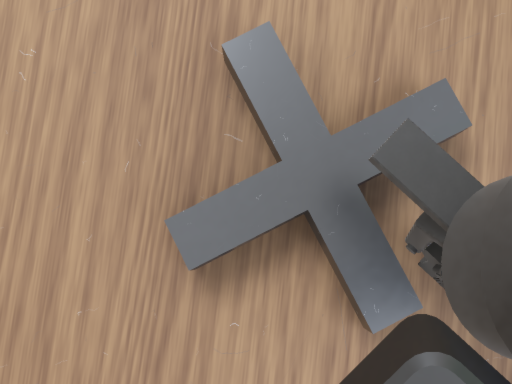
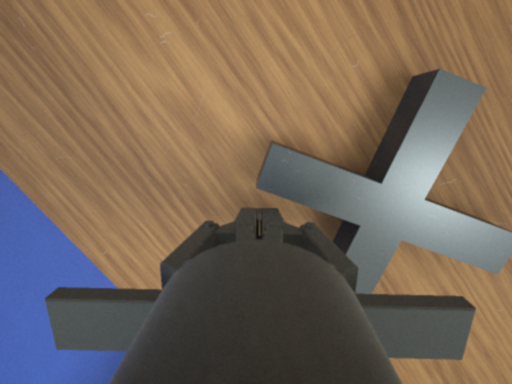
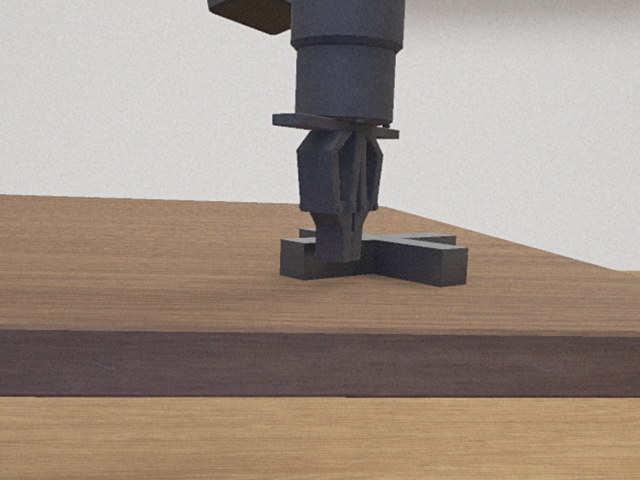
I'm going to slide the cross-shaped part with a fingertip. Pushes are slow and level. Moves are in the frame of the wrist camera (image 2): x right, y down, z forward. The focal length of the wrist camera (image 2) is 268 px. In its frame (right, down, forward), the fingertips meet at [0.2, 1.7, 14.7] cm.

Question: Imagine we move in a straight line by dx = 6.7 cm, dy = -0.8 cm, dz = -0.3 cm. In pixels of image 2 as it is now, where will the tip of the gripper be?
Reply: [384, 208]

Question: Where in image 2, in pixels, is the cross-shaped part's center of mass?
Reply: [382, 206]

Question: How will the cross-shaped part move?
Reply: It slides along with almost no turn.
